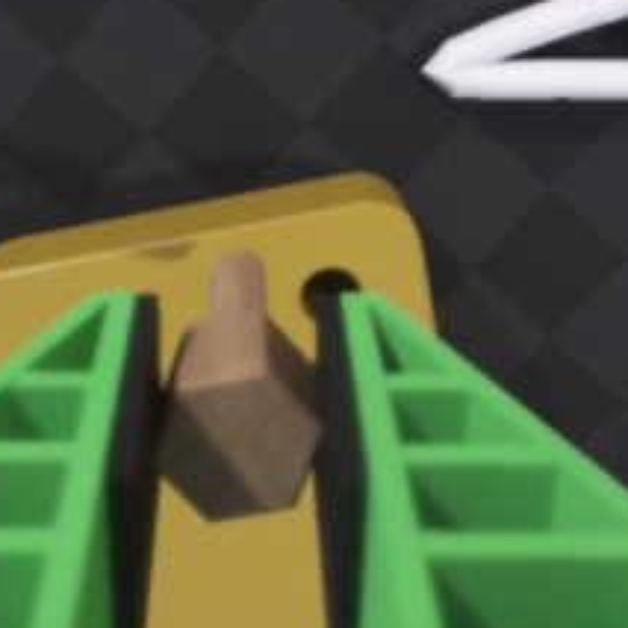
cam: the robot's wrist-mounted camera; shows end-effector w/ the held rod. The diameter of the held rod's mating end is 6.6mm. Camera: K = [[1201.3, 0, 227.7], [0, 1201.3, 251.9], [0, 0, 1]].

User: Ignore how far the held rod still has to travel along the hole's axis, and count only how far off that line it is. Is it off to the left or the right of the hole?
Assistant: left

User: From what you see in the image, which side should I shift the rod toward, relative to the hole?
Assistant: The right

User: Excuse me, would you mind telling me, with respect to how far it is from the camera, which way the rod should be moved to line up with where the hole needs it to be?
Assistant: Farther from the camera

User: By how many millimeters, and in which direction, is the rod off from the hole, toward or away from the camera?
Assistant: 8.0 mm toward the camera
